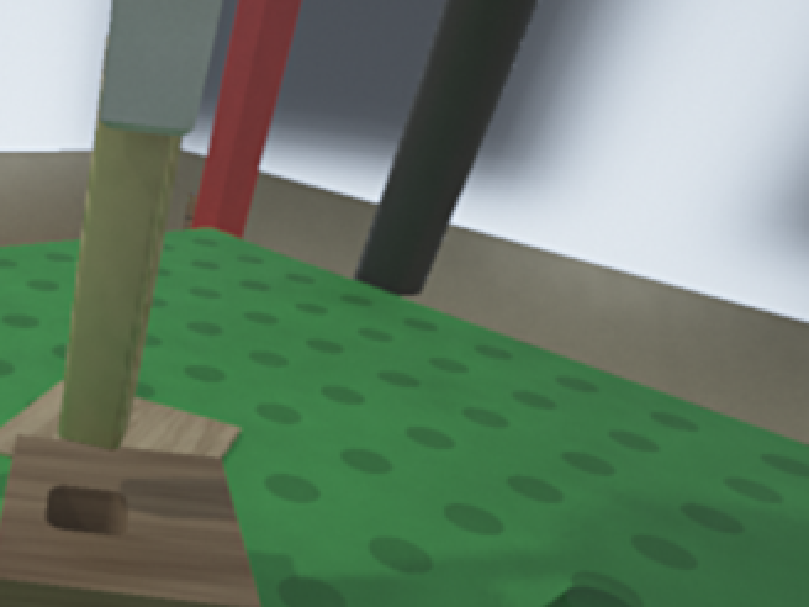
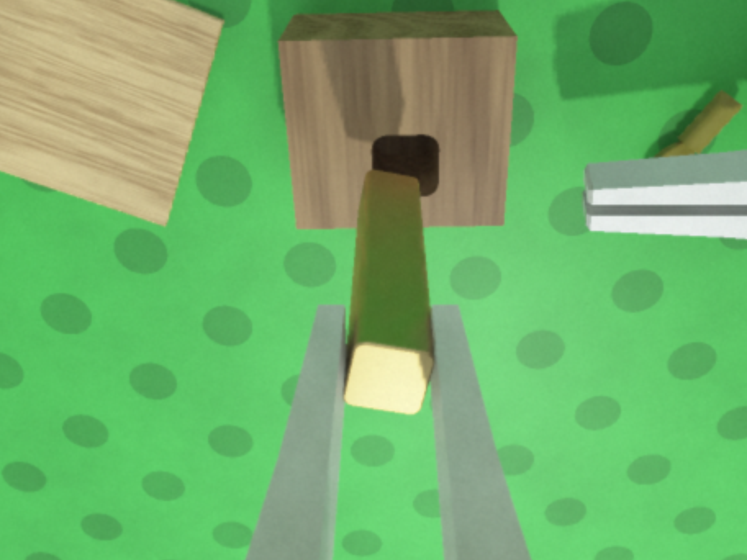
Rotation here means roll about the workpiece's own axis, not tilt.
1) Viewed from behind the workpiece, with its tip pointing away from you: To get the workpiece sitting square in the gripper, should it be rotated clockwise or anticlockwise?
anticlockwise
